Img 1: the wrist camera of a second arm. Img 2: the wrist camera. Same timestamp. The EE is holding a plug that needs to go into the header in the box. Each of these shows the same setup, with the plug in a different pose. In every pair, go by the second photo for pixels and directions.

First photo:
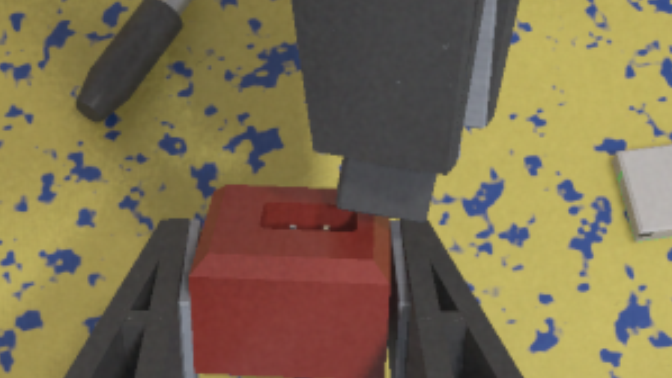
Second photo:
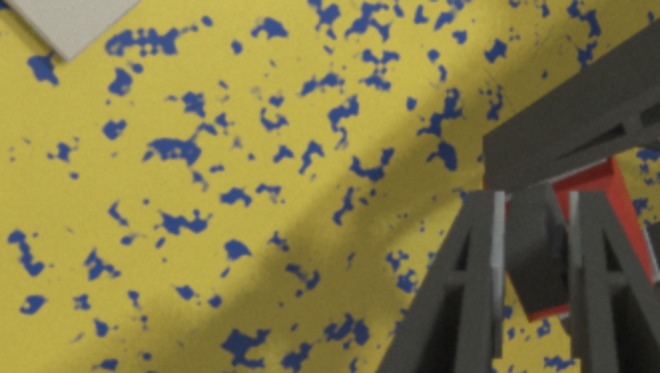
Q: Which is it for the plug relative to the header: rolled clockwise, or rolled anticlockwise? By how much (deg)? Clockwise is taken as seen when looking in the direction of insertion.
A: Anticlockwise, 1°

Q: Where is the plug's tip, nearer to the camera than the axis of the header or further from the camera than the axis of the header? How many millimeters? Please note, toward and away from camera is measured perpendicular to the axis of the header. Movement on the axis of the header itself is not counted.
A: Nearer, 8.5 mm

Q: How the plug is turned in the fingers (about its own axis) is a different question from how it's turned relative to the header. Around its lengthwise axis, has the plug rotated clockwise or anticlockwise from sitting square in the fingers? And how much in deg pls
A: Anticlockwise, 21°

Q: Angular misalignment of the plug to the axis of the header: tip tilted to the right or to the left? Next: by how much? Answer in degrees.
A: Right, 5°

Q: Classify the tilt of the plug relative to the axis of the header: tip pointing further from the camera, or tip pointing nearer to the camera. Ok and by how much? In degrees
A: Further, 8°

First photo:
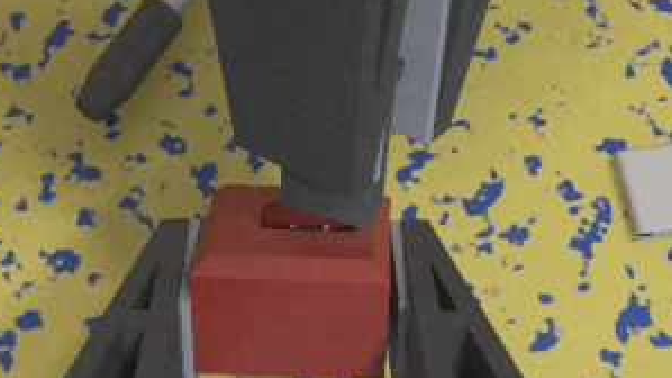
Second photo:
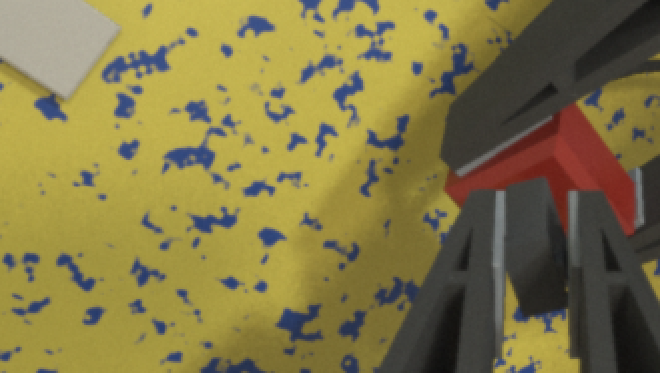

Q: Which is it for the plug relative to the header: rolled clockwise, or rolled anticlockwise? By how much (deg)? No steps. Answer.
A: Clockwise, 18°

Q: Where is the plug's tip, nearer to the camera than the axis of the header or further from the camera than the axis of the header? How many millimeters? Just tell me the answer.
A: Nearer, 4.7 mm

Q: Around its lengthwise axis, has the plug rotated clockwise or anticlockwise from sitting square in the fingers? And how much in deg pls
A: Anticlockwise, 16°

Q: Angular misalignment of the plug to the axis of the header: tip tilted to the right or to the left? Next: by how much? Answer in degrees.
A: Left, 4°

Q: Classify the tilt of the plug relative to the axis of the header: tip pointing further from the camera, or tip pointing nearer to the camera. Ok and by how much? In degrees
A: Further, 7°
